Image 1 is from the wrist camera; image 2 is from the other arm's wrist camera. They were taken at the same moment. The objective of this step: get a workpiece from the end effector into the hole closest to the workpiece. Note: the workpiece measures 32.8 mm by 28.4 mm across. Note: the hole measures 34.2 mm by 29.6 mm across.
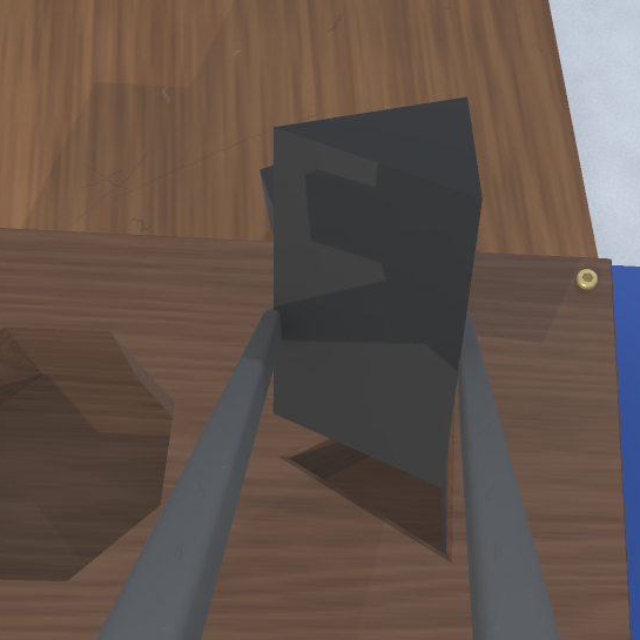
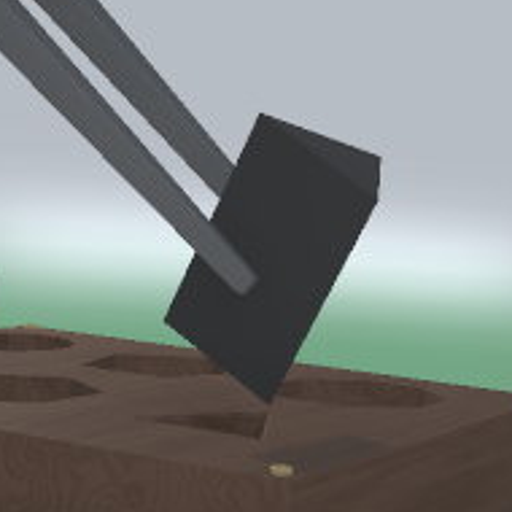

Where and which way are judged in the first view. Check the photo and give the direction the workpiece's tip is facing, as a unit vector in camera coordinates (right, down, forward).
[-0.12, 0.80, 0.59]
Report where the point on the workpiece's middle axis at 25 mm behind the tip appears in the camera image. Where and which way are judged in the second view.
(284, 267)
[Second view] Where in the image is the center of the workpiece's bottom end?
(238, 357)
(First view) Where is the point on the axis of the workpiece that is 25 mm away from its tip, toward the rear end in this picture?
(394, 299)
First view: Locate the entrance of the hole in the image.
(395, 460)
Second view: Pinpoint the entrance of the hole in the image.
(222, 422)
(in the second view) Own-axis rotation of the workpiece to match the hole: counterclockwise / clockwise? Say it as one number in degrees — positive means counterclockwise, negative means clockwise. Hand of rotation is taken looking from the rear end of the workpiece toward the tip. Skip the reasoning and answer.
-1.3
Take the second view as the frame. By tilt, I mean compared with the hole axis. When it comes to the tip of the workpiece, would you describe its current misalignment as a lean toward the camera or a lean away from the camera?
Away
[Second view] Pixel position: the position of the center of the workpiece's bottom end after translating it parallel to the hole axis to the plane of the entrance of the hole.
(237, 422)
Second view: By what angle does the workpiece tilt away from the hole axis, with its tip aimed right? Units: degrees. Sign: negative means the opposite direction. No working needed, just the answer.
-22.6
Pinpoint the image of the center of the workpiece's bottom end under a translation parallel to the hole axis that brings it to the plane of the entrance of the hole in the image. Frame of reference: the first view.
(383, 446)
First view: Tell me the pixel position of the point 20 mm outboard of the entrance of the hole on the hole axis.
(397, 424)
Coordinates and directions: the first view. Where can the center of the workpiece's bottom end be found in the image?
(384, 418)
